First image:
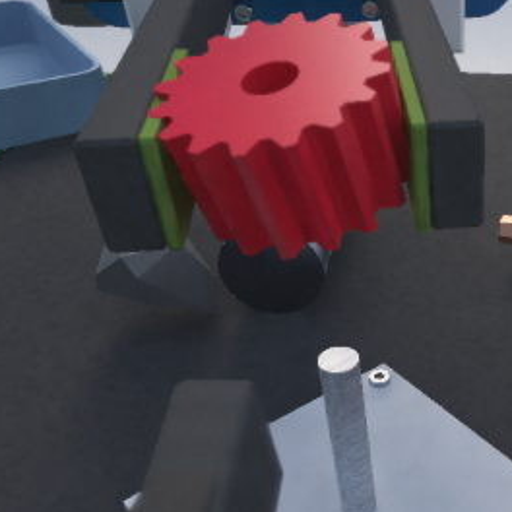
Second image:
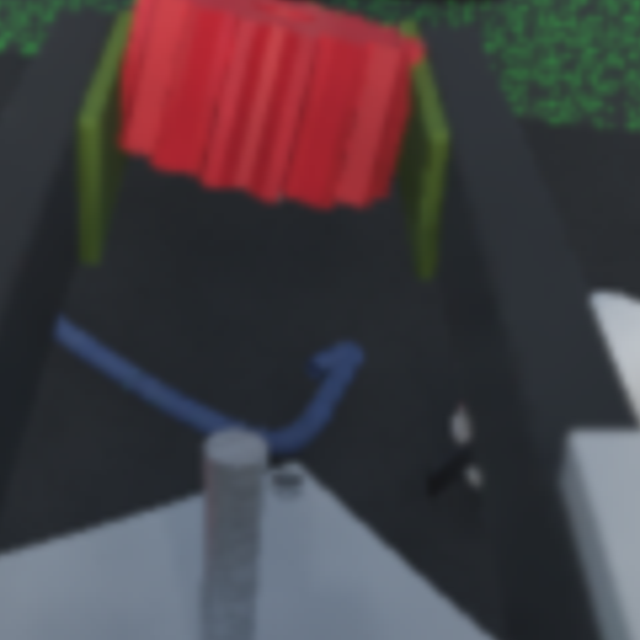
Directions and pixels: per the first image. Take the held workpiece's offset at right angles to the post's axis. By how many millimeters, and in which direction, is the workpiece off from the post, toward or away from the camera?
5 mm toward the camera

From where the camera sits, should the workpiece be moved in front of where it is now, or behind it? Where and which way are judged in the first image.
behind

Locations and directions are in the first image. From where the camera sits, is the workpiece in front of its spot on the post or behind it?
in front

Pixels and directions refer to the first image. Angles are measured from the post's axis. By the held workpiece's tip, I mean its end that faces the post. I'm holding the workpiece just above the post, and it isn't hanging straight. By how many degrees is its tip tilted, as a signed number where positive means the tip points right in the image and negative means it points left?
11°

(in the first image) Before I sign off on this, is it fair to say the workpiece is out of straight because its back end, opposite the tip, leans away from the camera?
No

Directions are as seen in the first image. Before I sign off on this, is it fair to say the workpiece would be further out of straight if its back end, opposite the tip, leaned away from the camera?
No
